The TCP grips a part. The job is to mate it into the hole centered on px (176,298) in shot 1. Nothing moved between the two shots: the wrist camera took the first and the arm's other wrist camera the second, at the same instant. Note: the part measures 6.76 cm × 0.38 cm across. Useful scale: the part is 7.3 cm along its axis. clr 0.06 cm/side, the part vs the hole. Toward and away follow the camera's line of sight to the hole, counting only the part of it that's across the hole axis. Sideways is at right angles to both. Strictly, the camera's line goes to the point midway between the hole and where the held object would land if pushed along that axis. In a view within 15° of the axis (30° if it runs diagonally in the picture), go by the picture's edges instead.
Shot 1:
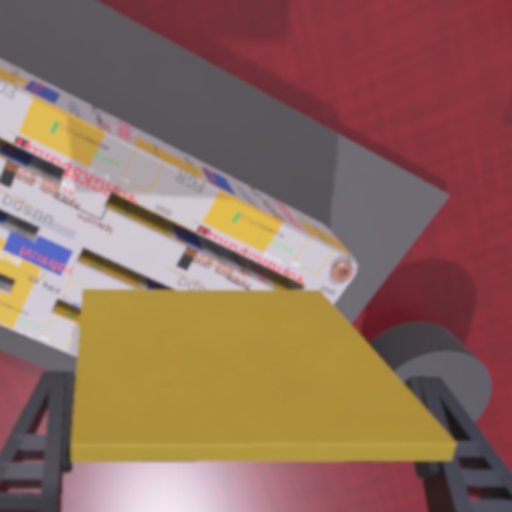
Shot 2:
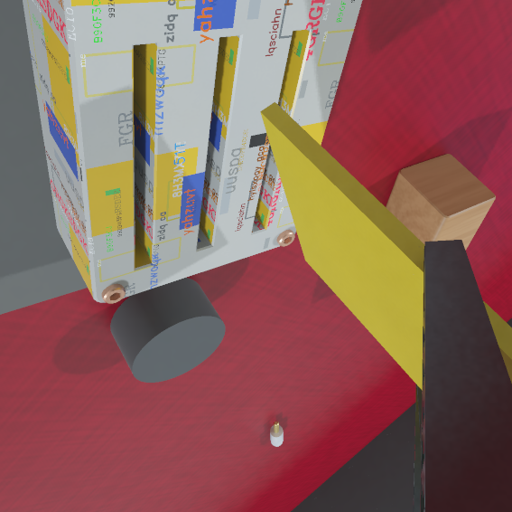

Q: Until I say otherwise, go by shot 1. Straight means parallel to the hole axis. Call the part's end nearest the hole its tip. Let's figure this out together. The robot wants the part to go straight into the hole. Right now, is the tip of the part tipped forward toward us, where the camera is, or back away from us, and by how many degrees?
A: Back away from us, 3.0 degrees.

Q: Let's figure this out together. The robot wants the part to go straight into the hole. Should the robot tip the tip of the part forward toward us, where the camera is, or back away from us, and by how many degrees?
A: Forward toward us, 3.0 degrees.

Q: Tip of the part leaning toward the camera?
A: No

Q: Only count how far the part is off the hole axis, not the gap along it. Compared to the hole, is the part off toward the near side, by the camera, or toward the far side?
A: Toward the near side, 9.3 mm.

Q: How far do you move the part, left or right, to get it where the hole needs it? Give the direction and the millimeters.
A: 7.4 mm left

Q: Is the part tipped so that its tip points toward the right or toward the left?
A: Its tip points toward the left.

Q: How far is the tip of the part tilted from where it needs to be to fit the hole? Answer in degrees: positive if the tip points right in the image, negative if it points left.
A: -2.6°

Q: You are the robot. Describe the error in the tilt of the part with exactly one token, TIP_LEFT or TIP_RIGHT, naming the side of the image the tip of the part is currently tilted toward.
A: TIP_LEFT

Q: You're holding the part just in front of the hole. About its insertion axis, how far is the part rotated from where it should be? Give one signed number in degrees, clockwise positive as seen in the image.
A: -25.5°

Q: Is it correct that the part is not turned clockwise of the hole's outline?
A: Yes

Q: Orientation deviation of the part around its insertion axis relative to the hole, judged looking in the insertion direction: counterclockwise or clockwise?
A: counterclockwise
